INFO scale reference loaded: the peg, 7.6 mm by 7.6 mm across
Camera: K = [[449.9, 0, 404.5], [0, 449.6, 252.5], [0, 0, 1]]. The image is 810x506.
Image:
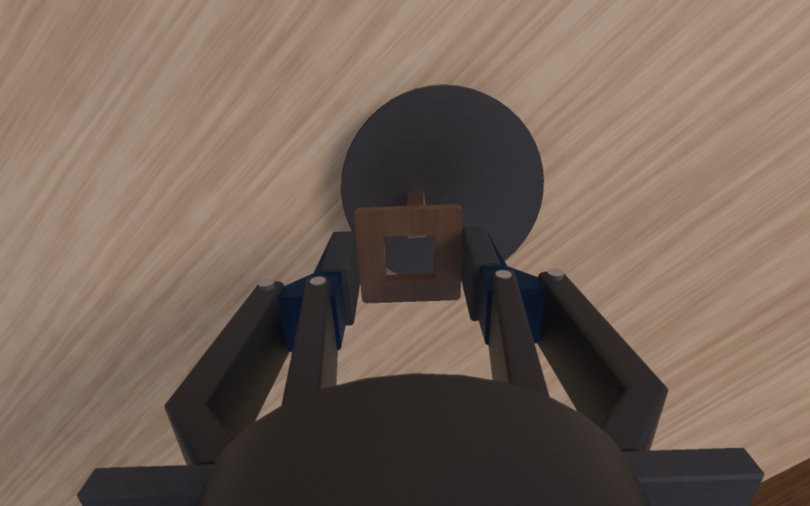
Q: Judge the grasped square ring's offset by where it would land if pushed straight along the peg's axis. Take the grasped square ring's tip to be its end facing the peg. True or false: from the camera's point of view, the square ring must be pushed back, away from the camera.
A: False
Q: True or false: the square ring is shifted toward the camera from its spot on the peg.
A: False
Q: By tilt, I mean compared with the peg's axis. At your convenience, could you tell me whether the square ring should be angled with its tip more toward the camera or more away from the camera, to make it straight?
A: Away
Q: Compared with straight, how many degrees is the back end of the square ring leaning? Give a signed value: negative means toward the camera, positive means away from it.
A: +4°
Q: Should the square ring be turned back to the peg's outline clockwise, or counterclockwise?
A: counterclockwise
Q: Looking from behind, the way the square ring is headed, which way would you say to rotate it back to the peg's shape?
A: Counterclockwise.
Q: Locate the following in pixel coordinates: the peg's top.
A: (415, 229)
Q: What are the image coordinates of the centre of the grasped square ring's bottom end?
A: (409, 252)
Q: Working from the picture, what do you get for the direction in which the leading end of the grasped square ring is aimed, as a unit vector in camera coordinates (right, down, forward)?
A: [-0.01, -0.46, 0.89]
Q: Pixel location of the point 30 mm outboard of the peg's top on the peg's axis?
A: (415, 258)
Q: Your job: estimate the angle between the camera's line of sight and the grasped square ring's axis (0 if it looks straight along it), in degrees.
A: 27°
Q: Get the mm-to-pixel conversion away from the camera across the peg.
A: 2.3
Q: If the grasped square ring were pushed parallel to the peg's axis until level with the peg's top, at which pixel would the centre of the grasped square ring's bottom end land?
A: (410, 241)
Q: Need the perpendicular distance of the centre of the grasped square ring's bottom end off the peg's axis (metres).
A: 0.006 m
